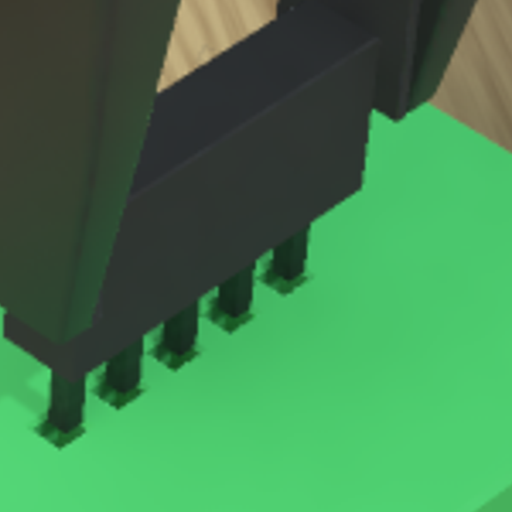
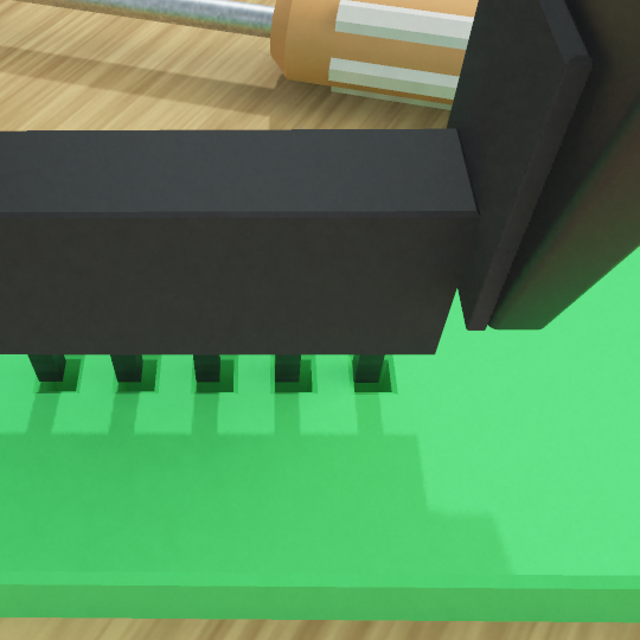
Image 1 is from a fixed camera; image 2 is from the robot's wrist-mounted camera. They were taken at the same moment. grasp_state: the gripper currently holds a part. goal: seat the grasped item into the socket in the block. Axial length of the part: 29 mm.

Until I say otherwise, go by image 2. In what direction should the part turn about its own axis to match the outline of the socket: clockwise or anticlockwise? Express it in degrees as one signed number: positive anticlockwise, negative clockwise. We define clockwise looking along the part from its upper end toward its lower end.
0

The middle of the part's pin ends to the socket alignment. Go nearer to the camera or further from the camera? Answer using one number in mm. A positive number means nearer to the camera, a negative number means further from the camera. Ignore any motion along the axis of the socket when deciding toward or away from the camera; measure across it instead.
0.2
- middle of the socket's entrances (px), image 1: (173, 349)
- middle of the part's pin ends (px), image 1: (178, 345)
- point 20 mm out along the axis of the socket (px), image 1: (187, 191)
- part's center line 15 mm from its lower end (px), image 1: (189, 227)
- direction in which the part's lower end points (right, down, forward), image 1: [-0.03, 0.70, 0.71]
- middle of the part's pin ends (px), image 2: (208, 371)
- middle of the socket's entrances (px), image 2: (215, 373)
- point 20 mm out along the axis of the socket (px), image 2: (205, 251)
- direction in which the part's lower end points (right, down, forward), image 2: [0.02, 0.65, 0.76]
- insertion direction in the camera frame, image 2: [0.02, 0.65, 0.76]
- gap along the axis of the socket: 0.1 mm
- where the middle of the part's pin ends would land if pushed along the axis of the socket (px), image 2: (208, 372)
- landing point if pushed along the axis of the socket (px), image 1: (178, 346)

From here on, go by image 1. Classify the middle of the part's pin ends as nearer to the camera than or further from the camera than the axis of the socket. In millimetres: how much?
further, 0.5 mm

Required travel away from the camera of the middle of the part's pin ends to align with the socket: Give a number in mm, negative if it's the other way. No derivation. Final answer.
-0.5
